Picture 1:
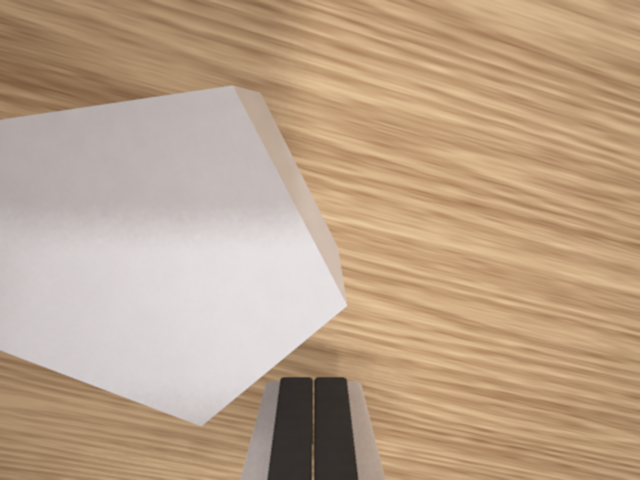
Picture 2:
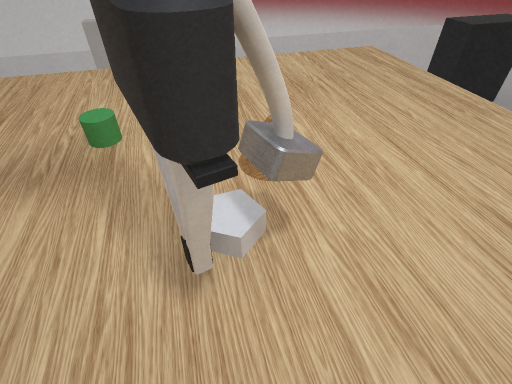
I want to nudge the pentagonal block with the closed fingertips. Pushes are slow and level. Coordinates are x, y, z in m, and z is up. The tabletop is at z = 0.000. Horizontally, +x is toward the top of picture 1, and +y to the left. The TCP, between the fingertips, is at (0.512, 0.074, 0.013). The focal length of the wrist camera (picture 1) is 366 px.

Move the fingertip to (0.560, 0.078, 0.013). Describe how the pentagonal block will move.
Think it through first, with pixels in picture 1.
The push goes from (313, 406) to (295, 206).
In picture 1, it goes mostly up.
The center of mass is at (181, 245).
The push's line passes right of the center of mass.
Pushing up, right of the center of mass, turns it counterclockwise.
Answer: It slides, and turns counterclockwise by about 35° (seen from above).

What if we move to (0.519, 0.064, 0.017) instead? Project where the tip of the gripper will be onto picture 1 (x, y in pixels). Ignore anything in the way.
(361, 394)

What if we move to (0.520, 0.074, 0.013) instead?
(314, 380)
